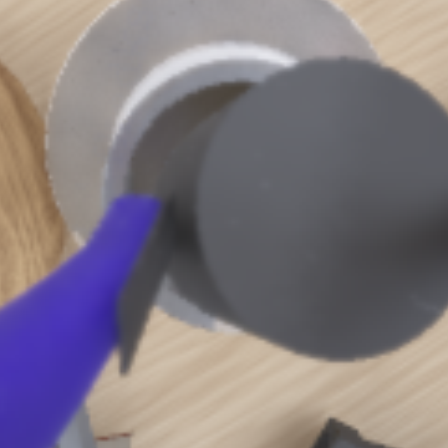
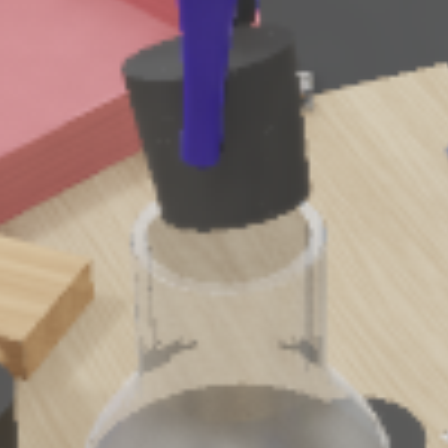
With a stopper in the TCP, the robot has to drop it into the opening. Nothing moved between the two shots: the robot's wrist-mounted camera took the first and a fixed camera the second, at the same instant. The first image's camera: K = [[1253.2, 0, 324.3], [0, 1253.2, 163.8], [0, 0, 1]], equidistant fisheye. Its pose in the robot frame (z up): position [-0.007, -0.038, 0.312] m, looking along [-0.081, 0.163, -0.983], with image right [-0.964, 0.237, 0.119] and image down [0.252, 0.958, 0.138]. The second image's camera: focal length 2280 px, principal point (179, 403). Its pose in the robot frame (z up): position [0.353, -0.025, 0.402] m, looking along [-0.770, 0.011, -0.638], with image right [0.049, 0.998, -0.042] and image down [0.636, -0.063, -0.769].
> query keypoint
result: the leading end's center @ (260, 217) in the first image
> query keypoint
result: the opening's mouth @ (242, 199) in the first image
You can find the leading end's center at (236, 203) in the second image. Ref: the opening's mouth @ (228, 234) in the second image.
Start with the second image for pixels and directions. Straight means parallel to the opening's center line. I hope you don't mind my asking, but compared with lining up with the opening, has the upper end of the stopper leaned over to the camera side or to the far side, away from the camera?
Far side
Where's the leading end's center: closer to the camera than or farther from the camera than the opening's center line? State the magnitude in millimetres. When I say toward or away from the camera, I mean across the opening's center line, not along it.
farther, 2 mm
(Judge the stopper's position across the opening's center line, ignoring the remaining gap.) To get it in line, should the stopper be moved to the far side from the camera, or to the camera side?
To the camera side, 2 mm.
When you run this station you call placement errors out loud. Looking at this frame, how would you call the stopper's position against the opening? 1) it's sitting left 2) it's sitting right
2
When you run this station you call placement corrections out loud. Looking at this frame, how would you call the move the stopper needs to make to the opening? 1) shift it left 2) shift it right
1
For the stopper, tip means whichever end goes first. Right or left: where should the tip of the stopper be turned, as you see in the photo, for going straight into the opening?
left
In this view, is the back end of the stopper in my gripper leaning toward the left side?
Yes
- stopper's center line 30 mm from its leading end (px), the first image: (343, 208)
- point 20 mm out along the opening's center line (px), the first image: (251, 226)
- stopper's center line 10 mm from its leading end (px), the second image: (227, 154)
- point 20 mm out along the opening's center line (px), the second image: (225, 147)
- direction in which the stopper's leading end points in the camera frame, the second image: [0.19, 0.90, 0.39]
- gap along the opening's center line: 6 mm
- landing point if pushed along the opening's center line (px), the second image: (237, 228)
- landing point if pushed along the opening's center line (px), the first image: (257, 209)
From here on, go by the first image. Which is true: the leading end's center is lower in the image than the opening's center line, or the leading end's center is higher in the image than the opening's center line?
lower
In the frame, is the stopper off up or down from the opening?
down
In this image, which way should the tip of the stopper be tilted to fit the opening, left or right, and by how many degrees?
Right, 14 degrees
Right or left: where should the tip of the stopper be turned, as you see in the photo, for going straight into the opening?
right
